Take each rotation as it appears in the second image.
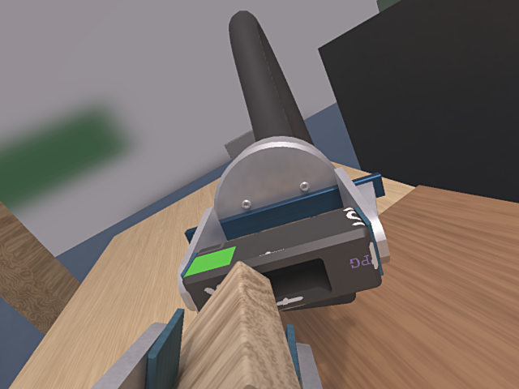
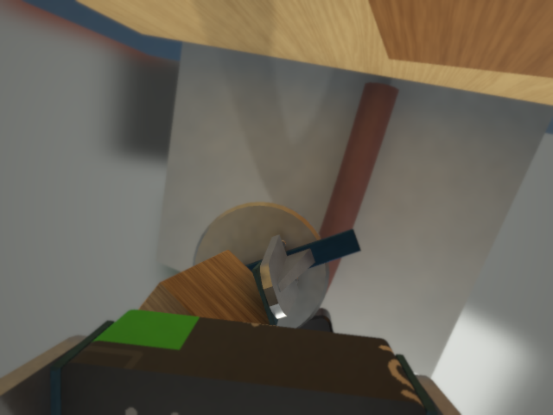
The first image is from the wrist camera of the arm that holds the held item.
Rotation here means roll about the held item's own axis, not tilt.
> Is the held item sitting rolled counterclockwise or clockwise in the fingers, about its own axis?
counterclockwise
